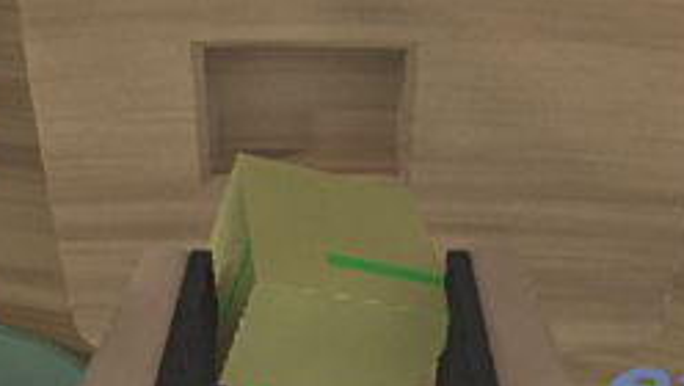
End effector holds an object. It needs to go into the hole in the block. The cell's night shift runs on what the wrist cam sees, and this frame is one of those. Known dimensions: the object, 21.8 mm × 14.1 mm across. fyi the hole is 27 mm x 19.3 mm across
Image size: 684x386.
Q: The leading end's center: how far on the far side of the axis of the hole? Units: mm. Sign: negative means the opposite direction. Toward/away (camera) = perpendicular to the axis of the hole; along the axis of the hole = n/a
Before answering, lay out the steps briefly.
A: Leading end at (307, 219), hole at (304, 116)
Gap along the axis ≈ 17.5 mm
Pushed straight in, it lands at (312, 158)
Its miss has a component of 40.9 px further from the camera
Scale that way ≈ 6.57 px/mm
Offset = 40.9 / 6.57 = 6.2 mm
So: 6.2
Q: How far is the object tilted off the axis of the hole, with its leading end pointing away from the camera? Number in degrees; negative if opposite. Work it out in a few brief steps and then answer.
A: Leading end at (307, 219)
20 mm back along its center line: (333, 329)
If it were straight, that would be at (301, 316)
The difference has a component of 12.9 px further from the camera
At about 7.79 px/mm, that's 12.9 / 7.79 = 1.7 mm
Its back end leans asin(1.7 / 20) = 5° that way, so its leading end points nearer to the camera
So: -5
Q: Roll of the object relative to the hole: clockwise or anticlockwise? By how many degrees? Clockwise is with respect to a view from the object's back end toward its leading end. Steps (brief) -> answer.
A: Across its leading end, its midline runs from (221, 202) to (388, 236)
Matched to the hole, that would run from (218, 227) to (395, 212)
So it's rolled about 19° clockwise
So: 19° clockwise
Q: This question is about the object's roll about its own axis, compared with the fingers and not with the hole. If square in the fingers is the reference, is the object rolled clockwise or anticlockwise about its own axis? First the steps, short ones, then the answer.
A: Across its leading end, its midline runs from (221, 202) to (388, 236)
Square in the fingers, that would run from (218, 229) to (395, 211)
So it's rolled about 21° clockwise
So: Clockwise
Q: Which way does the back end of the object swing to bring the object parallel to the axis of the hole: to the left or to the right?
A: Left
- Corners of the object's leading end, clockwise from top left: (238, 152), (410, 191), (368, 279), (206, 248)
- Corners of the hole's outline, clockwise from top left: (201, 51), (407, 51), (400, 180), (210, 179)
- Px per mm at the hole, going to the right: 7.4
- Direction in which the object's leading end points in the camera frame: [-0.16, -0.70, 0.69]
